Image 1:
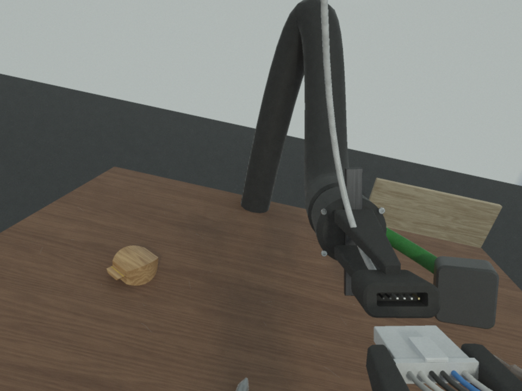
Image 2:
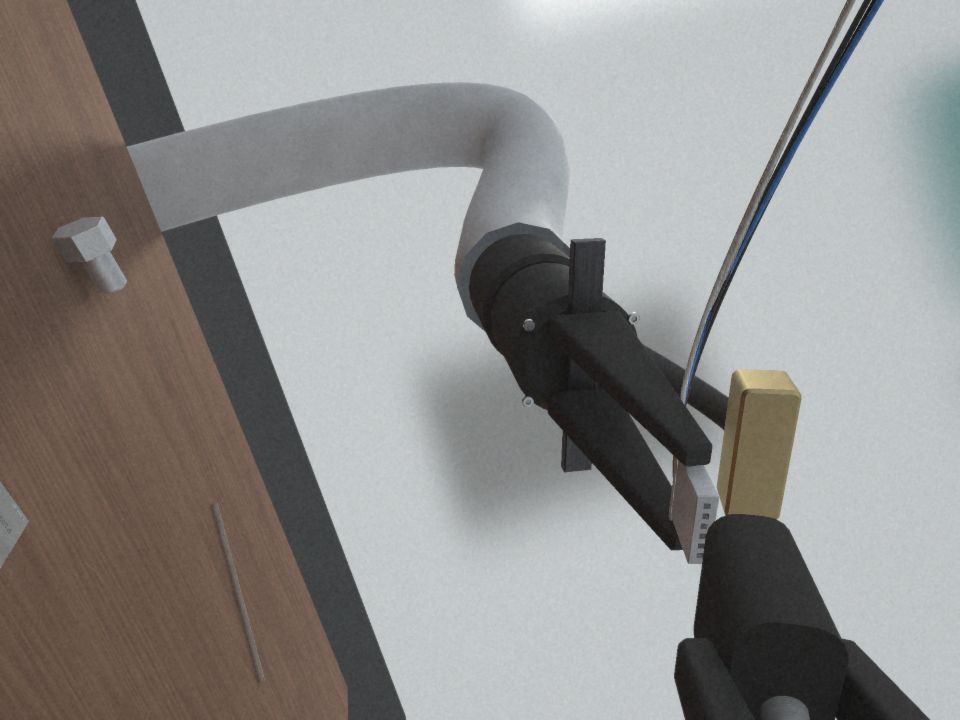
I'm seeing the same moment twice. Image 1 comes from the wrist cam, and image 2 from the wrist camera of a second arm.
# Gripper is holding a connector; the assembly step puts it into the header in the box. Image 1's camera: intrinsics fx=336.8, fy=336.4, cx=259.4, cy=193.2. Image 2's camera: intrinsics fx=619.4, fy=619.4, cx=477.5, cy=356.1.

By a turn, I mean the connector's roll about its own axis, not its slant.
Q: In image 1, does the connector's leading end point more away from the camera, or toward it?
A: away
